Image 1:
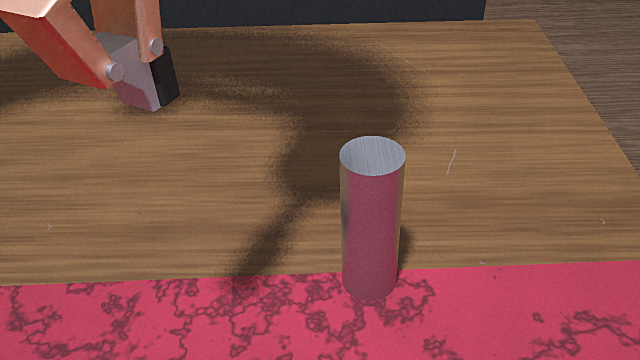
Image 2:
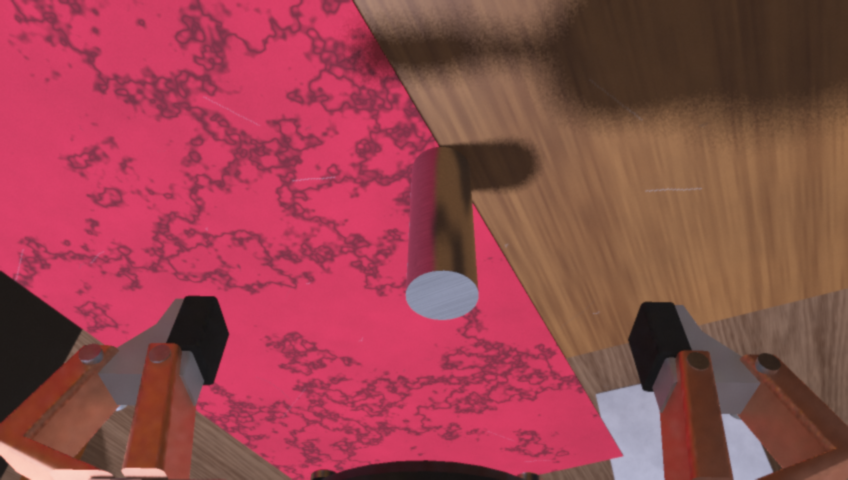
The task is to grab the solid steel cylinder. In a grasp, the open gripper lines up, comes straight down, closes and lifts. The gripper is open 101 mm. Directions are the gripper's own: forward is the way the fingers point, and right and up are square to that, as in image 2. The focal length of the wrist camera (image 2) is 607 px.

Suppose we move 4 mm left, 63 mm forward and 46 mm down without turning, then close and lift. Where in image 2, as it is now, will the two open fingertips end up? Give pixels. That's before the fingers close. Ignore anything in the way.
[285, 265] and [554, 269]

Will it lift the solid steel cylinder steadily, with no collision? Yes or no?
Yes

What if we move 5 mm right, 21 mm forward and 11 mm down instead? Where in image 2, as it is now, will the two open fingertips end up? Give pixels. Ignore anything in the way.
[269, 285] and [625, 289]

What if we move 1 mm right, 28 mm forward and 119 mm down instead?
[306, 450] and [550, 454]

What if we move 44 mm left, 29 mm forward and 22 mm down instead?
[122, 287] and [450, 292]

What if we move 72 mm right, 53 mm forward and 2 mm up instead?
[498, 181] and [826, 185]

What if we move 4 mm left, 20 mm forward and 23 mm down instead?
[243, 314] and [584, 319]

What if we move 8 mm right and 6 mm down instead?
[260, 330] and [659, 336]

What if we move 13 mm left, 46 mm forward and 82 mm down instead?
[267, 360] and [523, 363]
